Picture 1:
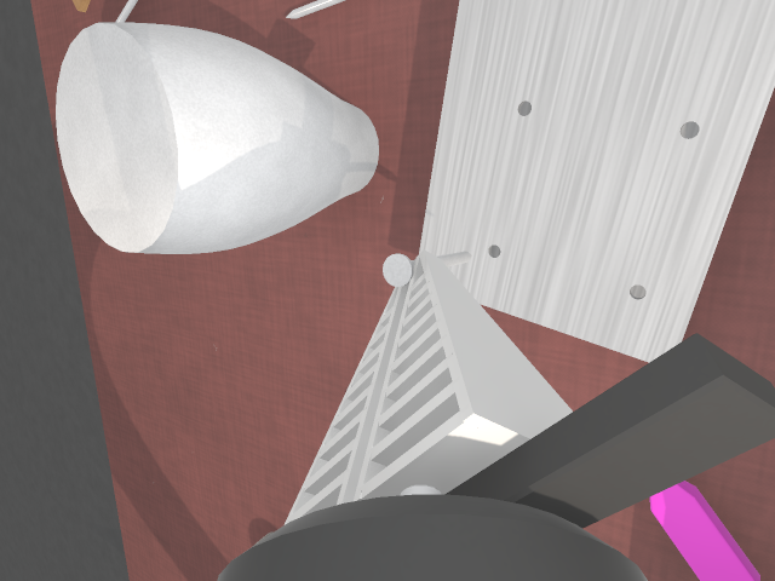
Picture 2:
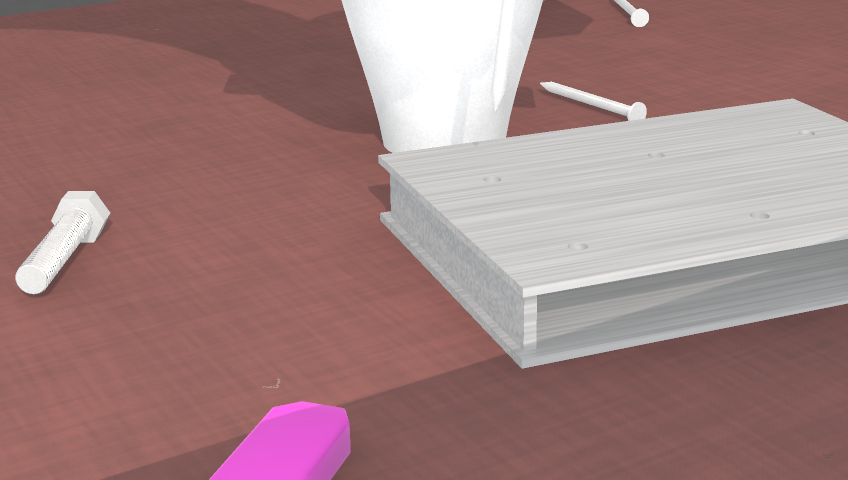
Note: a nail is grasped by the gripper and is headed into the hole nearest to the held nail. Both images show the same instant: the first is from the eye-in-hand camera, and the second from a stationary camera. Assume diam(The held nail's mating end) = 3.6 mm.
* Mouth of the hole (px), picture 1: x=494, y=251
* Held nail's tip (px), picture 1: x=471, y=255
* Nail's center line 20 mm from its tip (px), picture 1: x=446, y=260
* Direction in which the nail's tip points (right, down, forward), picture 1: [0.48, -0.12, 0.87]
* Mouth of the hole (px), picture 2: x=492, y=179
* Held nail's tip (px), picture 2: x=495, y=110
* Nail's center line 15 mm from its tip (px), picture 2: x=502, y=52
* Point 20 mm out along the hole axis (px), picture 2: x=492, y=103
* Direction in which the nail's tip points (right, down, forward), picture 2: [-0.10, 0.91, 0.39]
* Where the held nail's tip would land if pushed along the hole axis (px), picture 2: x=495, y=177
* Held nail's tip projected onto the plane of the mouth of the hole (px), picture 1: x=493, y=247

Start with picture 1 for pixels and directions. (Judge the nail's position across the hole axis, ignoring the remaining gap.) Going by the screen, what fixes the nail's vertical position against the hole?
Bring it lower

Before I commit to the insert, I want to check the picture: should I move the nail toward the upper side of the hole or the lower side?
Move it toward the lower side in the picture.

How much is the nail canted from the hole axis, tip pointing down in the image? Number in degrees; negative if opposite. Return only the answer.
3.2

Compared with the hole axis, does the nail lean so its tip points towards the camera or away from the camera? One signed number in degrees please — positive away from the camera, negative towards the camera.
5.8

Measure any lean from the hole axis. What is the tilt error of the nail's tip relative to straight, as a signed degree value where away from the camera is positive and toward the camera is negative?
+5.8°

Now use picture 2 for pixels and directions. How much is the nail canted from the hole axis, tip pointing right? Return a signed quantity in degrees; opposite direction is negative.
-6.6

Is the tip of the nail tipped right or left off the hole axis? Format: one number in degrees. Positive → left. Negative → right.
6.6
